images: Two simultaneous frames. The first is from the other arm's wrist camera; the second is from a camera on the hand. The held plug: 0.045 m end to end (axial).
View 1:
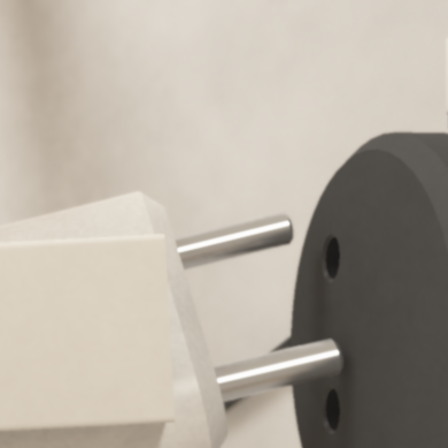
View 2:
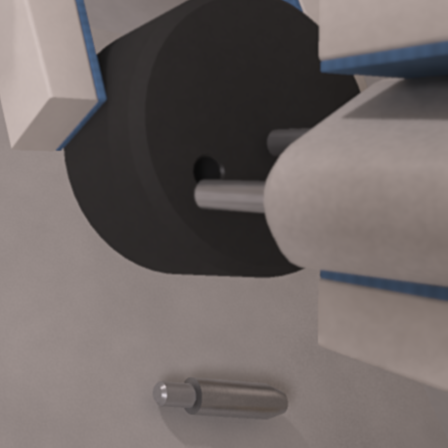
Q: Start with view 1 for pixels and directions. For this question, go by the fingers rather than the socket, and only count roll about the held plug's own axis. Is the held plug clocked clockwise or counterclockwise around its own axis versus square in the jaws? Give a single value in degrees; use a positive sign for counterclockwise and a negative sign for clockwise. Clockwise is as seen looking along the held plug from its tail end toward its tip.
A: +25.3
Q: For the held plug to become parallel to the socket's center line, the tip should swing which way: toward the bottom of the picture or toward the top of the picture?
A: Down
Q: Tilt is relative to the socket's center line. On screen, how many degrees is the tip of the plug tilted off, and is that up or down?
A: 13.8°, up
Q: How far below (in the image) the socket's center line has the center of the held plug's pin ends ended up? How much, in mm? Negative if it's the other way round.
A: -5.6
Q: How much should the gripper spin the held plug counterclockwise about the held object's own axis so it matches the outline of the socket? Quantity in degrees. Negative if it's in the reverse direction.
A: -27.0
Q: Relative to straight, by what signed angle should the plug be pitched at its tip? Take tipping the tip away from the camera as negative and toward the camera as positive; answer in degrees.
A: -6.0°
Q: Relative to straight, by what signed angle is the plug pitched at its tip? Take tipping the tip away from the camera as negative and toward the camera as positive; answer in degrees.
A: +6.0°
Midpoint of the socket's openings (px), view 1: (330, 333)
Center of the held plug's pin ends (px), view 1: (313, 288)
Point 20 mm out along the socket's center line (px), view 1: (173, 333)
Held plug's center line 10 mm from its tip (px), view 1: (234, 307)
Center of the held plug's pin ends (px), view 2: (239, 167)
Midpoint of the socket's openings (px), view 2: (257, 173)
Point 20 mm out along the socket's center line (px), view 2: (357, 158)
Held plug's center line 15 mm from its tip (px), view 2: (329, 168)
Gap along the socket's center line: 2.5 mm
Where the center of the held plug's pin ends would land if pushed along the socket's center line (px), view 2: (228, 169)
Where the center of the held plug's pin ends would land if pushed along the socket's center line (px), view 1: (332, 288)
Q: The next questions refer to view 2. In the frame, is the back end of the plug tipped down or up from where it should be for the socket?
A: down
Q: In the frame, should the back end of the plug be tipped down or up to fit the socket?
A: up
